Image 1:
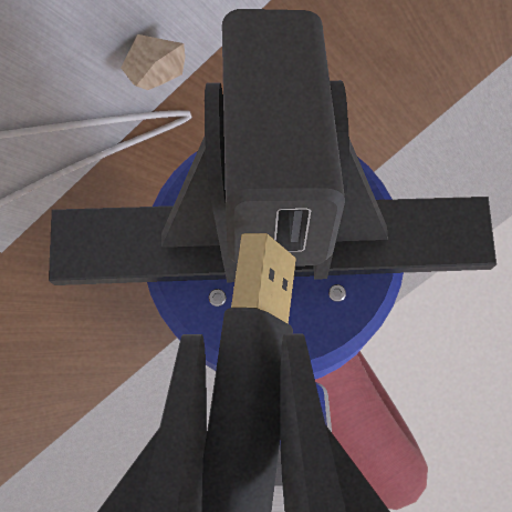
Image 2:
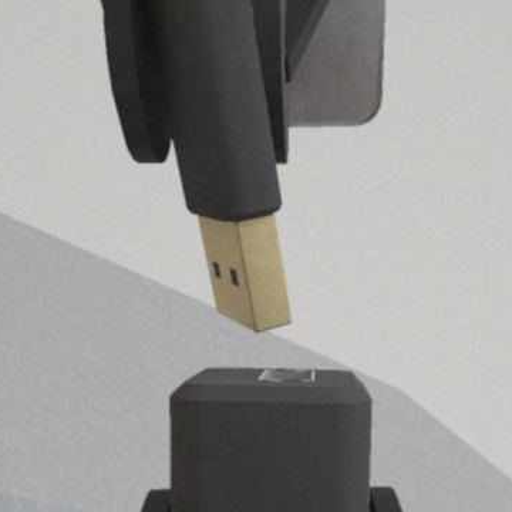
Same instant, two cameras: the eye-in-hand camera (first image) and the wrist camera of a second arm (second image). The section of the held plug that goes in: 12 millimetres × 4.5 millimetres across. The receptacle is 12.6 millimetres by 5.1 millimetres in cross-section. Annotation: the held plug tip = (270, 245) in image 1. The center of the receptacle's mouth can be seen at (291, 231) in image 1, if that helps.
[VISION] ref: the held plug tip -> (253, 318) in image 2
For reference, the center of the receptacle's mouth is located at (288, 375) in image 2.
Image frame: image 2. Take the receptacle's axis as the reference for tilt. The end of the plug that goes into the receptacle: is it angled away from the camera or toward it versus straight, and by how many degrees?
Away from the camera, 15°
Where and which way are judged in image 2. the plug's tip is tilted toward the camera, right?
no
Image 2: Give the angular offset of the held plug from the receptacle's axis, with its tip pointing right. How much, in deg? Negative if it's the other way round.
10
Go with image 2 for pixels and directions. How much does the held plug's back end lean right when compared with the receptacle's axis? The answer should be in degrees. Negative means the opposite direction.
-10
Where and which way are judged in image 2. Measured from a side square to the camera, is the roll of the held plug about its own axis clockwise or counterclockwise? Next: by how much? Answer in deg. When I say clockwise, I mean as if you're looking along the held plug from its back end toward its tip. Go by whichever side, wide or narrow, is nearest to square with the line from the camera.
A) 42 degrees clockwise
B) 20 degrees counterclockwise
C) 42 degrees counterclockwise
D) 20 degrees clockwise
B
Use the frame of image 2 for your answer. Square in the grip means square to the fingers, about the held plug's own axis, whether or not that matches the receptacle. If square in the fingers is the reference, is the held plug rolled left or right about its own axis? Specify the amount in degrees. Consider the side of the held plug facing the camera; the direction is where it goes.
Right, 27 degrees
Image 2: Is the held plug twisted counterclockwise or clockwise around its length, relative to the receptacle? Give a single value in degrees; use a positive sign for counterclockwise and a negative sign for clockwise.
26
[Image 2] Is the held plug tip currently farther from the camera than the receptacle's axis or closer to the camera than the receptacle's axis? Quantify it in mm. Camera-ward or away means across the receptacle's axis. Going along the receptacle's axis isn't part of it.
Farther, 4.9 mm
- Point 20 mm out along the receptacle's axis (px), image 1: (299, 336)
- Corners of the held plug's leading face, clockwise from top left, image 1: (240, 233), (267, 232), (296, 257), (272, 257)
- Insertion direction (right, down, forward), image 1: [-0.07, -0.88, 0.47]
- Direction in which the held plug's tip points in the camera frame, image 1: [0.11, -0.97, 0.24]
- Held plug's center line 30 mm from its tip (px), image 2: (199, 26)
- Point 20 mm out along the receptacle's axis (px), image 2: (290, 185)
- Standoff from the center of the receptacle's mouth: 6.0 mm
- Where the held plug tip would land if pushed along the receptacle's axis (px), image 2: (252, 370)
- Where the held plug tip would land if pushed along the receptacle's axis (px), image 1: (268, 215)
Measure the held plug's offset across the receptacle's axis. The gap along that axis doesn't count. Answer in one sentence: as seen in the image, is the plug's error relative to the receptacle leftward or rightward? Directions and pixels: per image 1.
Its error is leftward.
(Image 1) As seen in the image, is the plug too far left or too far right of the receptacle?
Too far left
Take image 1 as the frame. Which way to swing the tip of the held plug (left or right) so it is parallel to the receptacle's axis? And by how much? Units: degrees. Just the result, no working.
Left, 11 degrees
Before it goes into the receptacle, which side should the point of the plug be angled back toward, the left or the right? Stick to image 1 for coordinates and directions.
It should be angled back toward the left.
